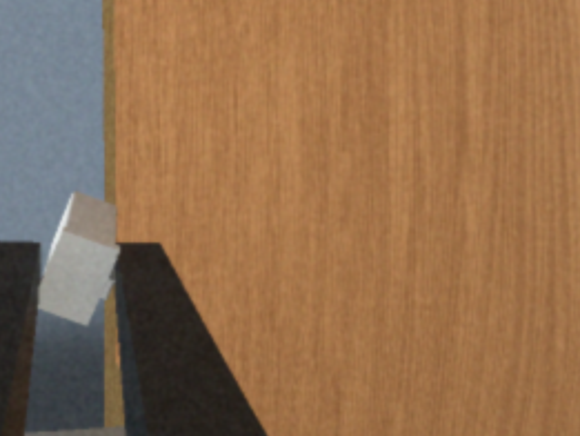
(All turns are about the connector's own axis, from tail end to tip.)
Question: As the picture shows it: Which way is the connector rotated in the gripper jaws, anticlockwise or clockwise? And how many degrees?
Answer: clockwise, 20°

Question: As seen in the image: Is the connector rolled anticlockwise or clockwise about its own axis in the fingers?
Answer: clockwise

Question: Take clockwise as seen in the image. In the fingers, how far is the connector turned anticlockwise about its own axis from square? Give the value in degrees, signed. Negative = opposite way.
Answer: -20
